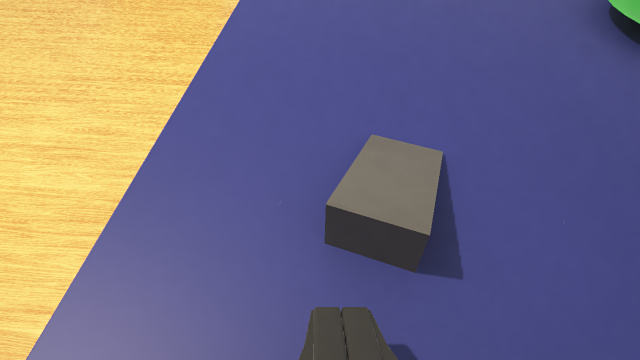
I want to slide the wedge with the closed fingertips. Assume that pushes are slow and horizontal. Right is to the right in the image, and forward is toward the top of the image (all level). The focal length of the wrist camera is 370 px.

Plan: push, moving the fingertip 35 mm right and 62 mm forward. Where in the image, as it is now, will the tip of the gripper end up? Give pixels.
(404, 206)

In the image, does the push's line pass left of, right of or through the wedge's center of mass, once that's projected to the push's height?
Right of it

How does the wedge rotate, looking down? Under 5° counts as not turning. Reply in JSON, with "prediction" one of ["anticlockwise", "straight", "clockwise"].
{"prediction": "anticlockwise"}
